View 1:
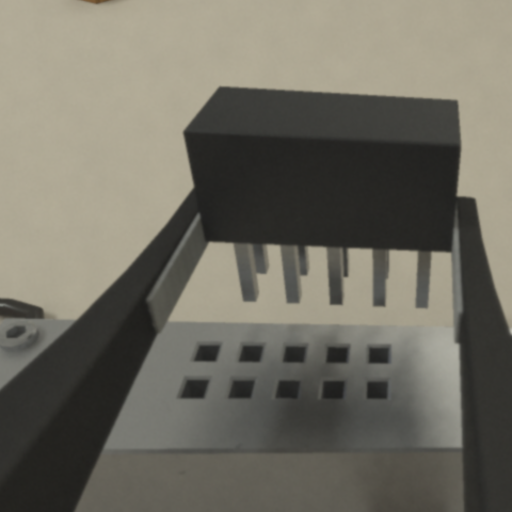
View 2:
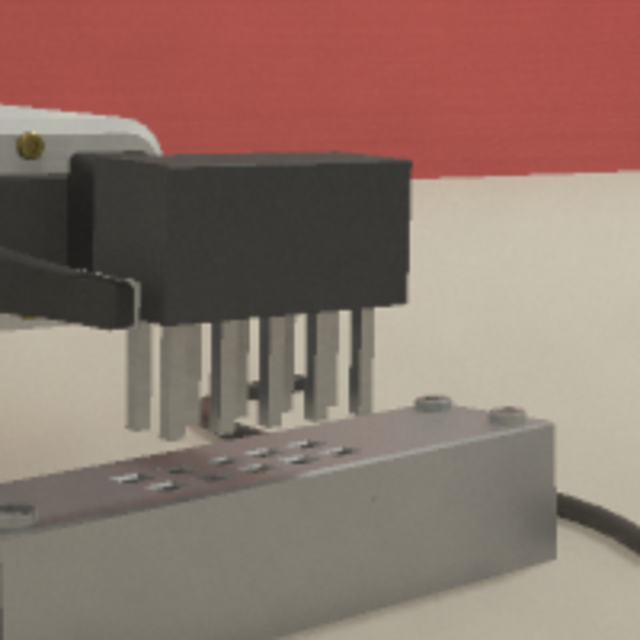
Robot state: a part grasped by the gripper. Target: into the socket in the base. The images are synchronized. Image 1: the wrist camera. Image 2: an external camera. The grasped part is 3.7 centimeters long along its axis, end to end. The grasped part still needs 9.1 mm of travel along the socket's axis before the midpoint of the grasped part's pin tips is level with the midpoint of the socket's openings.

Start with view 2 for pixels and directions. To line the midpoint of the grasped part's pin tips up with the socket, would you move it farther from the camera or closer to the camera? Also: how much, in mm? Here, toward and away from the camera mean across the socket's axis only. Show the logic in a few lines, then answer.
View 2: bottom at (252, 421), socket at (240, 464)
View 1: bottom at (340, 286), socket at (291, 369)
Let g be the gap along the axis, d the offset away from view 2's camera, and s the offset to the right in view 2
s ≈ 1.8 mm
In view 2 it looks 5.9 mm out along the axis: 0.98 g + 0.2 d = 5.9
In view 1 it looks 10.5 mm across the axis (right is positive): -0.78 d - 0.63 s = 10.5
Solving: g = 9.1 mm, d = -14.9 mm
Final answer: Farther, 14.9 mm
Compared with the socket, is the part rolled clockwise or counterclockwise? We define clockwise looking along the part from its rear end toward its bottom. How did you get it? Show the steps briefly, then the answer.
Across its bottom, its midline runs from (147, 435) to (349, 408)
Matched to the socket, that would run from (151, 436) to (345, 407)
So it's rolled about 3° clockwise
Final answer: Clockwise
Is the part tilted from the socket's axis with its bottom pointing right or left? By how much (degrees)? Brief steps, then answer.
Bottom at (252, 421)
30 mm back along its center line: (257, 206)
If it were straight, that would be at (247, 206)
The difference has a component of 9.5 px right
At about 7.35 px/mm, that's 9.5 / 7.35 = 1.3 mm
Its rear end leans asin(1.3 / 30) = 2° that way, so its bottom points left
Final answer: Left, 2°
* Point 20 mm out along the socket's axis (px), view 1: (284, 291)
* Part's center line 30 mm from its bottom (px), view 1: (334, 150)
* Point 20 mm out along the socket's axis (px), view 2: (237, 329)
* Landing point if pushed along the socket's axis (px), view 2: (253, 485)
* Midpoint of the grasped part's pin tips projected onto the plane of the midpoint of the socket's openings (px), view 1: (340, 319)
